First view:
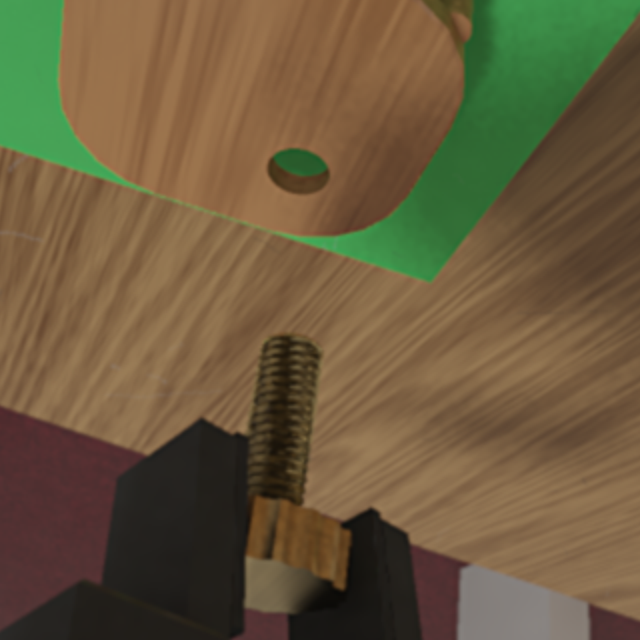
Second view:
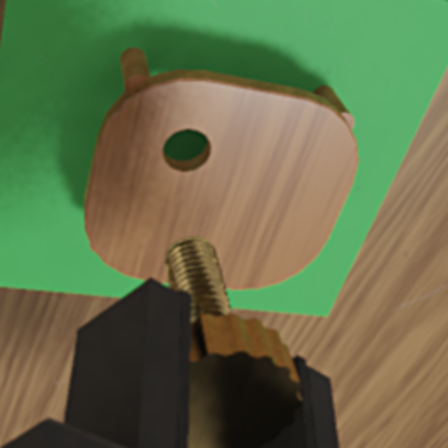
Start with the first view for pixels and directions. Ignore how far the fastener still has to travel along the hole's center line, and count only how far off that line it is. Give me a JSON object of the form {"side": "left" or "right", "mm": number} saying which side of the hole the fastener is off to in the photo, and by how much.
{"side": "right", "mm": 3.8}
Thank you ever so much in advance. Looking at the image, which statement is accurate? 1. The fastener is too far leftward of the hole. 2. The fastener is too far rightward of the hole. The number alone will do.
2
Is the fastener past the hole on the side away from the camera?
No
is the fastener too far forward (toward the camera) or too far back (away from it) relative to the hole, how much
too far forward, 0.7 mm
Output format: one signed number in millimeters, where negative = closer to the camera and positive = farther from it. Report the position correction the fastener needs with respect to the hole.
0.7
